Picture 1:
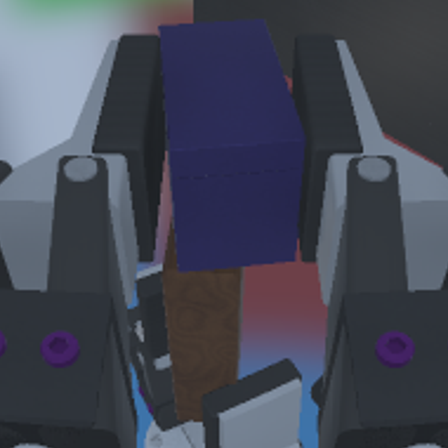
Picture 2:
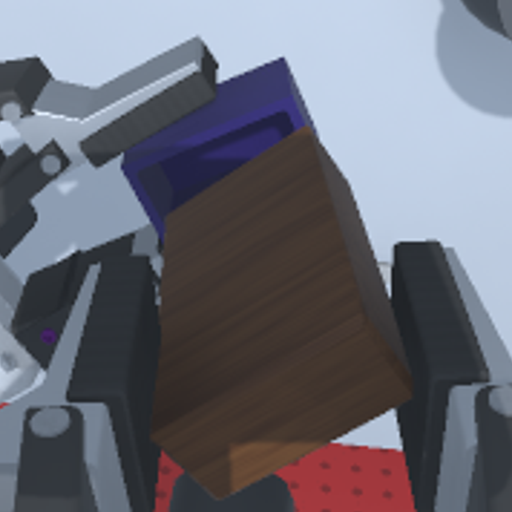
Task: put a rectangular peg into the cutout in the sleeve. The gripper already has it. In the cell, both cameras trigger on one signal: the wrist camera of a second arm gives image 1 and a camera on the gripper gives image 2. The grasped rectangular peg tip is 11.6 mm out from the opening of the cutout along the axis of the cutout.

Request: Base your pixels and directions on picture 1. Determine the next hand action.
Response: Twist the rectangular peg 11 degrees clockwise, as seen from its back end. Move the rectangular peg 3.4 mm right and 5.5 mm closer to the camera. Then guide it straight in.
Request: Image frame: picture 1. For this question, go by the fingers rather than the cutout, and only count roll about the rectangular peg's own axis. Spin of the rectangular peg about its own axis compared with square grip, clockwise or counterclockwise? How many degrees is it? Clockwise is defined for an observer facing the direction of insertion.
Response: 31 degrees counterclockwise
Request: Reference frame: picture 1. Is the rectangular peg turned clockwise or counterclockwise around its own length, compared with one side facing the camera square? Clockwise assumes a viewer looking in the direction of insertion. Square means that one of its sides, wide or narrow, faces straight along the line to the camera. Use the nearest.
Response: counterclockwise
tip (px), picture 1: (208, 215)
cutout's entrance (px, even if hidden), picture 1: (224, 193)
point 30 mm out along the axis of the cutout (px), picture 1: (224, 287)
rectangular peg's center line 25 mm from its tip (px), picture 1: (209, 284)
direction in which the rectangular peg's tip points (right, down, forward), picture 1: [0.01, -0.80, -0.61]
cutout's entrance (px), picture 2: (225, 173)
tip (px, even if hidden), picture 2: (257, 198)
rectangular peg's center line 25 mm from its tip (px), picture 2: (264, 260)
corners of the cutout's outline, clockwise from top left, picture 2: (134, 172), (286, 109), (315, 176), (169, 234)
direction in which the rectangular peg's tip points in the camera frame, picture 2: [-0.07, -0.58, 0.81]
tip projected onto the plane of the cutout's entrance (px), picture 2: (255, 174)
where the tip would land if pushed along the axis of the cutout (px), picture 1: (207, 176)
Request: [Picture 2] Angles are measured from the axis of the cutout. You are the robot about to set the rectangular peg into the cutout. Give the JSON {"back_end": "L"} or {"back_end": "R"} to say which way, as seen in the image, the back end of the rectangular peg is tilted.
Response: {"back_end": "R"}
